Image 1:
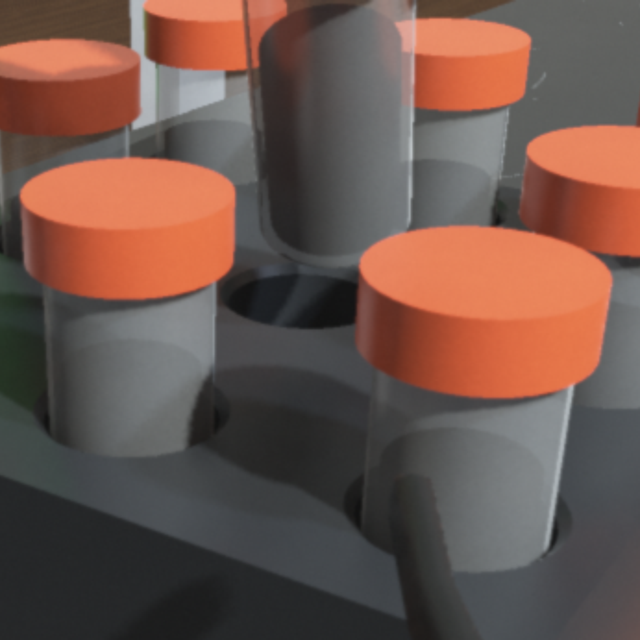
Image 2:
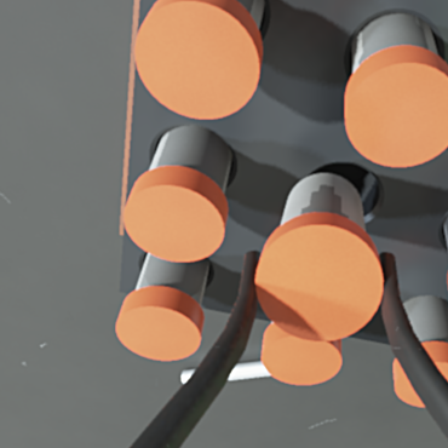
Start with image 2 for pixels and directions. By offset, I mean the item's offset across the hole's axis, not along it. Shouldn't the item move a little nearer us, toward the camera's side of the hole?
No
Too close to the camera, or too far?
Too close.
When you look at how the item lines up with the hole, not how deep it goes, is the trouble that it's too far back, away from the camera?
No
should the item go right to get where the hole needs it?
yes
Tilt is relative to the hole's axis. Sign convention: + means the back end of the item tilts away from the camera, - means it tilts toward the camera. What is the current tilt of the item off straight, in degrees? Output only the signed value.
-22
